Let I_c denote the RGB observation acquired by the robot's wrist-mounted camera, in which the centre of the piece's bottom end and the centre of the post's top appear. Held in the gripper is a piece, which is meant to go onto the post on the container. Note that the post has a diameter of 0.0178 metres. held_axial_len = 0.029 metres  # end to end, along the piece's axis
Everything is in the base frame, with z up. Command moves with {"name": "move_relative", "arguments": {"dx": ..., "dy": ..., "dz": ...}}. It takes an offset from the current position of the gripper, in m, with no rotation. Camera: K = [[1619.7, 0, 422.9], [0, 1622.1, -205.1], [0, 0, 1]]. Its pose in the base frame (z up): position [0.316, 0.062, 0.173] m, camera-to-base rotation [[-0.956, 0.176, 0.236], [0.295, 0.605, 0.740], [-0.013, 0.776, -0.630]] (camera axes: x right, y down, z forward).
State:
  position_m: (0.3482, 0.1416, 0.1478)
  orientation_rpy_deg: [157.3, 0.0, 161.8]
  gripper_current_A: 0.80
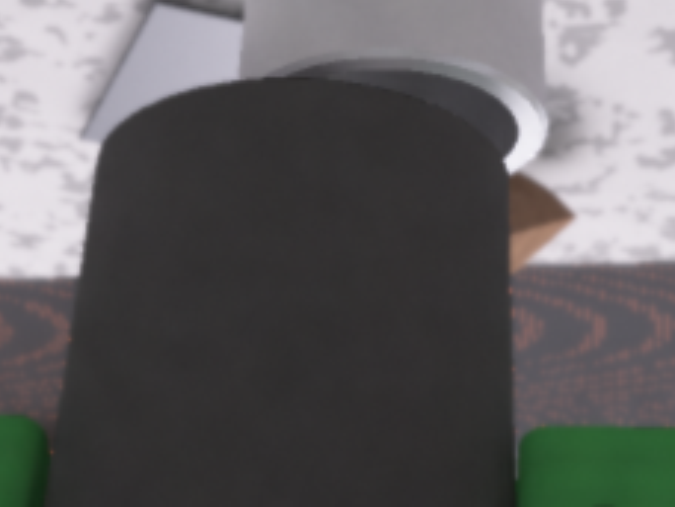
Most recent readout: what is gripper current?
0.80 A

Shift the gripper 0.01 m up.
{"name": "move_relative", "arguments": {"dx": 0.0000, "dy": 0.0000, "dz": 0.0100}}

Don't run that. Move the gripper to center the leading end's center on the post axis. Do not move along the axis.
{"name": "move_relative", "arguments": {"dx": -0.0052, "dy": -0.0002, "dz": 0.0000}}
